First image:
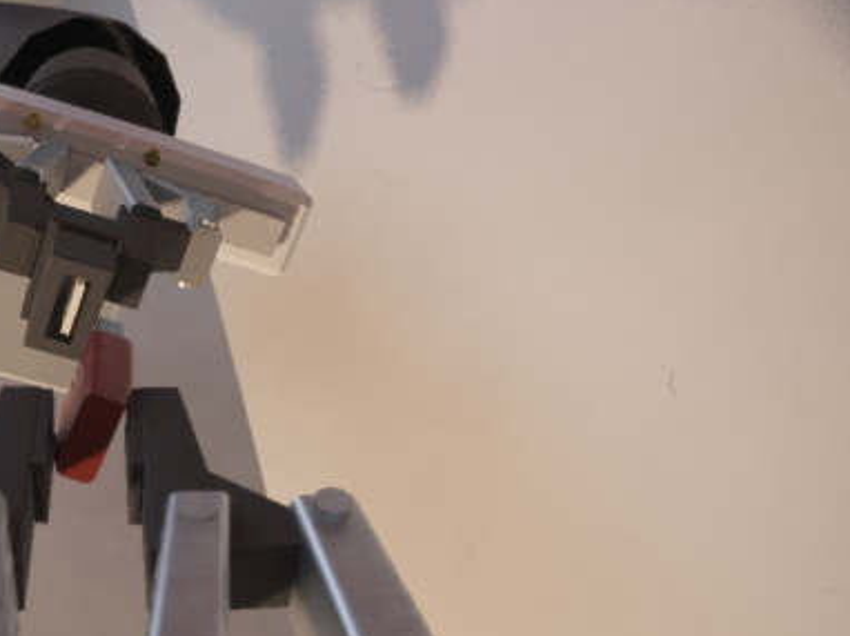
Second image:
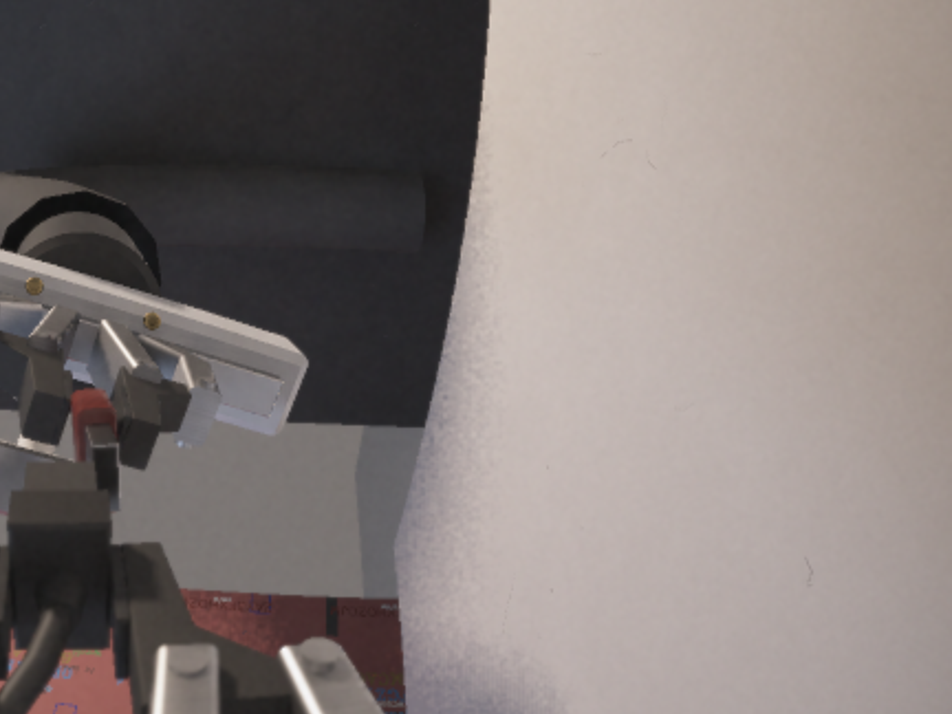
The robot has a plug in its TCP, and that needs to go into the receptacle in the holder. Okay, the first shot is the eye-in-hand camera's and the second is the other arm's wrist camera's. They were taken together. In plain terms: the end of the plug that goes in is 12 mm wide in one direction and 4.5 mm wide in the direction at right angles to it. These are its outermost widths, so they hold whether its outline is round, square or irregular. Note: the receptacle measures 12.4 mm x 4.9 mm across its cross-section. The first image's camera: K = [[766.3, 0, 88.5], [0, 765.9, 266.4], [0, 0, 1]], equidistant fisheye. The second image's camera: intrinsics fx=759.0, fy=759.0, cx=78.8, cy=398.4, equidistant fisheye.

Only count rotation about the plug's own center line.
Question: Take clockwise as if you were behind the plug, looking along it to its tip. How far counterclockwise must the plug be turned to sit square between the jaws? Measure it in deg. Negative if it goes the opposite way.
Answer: 20
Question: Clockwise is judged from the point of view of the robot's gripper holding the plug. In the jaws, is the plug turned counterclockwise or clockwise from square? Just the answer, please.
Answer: Clockwise
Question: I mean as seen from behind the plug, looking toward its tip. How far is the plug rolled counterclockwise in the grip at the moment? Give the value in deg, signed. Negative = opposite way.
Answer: -20
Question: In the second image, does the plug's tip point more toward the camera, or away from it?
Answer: Toward
